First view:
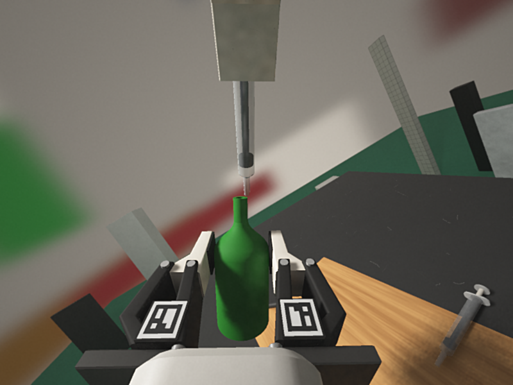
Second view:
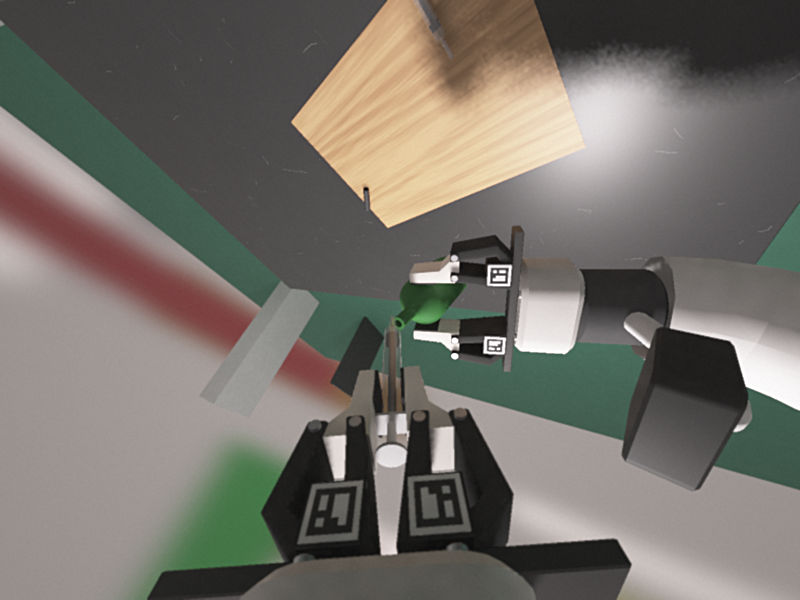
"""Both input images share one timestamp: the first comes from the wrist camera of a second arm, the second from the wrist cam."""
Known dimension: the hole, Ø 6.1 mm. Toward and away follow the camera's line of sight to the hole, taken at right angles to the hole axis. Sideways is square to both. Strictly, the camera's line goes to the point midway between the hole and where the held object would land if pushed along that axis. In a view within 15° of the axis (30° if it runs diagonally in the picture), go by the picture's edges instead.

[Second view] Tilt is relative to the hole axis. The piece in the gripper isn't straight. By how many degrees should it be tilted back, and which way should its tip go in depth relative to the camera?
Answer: 24°, tip toward the camera
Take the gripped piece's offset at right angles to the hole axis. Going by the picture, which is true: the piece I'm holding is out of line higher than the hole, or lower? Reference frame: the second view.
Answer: higher
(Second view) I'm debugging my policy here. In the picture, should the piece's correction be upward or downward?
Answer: Downward
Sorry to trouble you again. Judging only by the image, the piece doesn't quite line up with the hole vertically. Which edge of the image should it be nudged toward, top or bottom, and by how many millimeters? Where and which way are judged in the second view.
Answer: Bottom, 5.5 mm
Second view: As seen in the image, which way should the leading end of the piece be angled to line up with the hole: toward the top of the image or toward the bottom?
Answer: bottom
